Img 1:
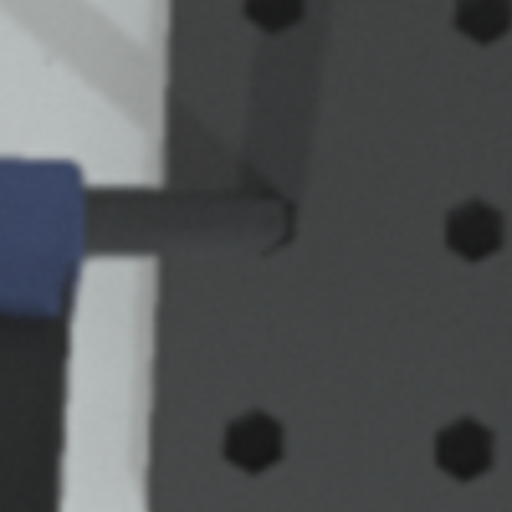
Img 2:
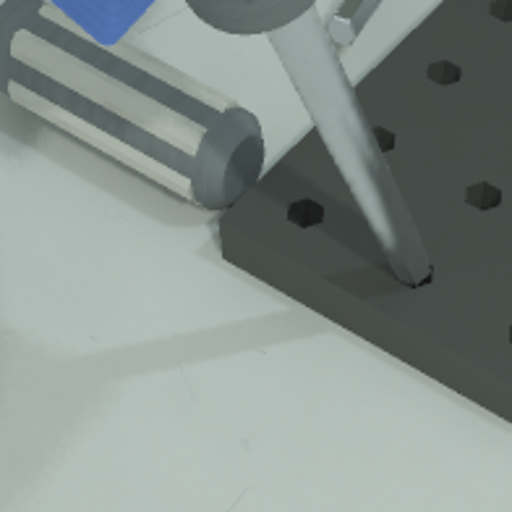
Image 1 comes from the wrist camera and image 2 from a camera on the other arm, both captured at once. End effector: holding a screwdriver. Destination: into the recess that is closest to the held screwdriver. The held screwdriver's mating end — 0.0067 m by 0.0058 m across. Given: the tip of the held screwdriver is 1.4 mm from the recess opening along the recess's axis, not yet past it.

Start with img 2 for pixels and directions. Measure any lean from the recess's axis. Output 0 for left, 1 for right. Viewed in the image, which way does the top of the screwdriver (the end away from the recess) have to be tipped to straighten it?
1

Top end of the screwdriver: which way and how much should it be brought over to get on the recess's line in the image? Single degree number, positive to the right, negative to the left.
13°

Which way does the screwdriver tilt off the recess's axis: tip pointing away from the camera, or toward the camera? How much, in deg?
away, 22°

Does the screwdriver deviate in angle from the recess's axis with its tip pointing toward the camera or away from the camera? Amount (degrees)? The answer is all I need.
away, 22°
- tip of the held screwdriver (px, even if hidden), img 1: x=262, y=221
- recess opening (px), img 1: x=264, y=220
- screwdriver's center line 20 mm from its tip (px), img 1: x=199, y=221
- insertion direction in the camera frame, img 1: [-0.08, 0.03, 1.00]
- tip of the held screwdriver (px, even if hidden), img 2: x=413, y=268
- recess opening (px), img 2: x=414, y=272
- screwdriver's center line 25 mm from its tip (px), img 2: x=382, y=205
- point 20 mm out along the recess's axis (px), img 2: x=421, y=185
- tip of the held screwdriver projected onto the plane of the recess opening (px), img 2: x=413, y=274
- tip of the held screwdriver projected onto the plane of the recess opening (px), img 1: x=261, y=220
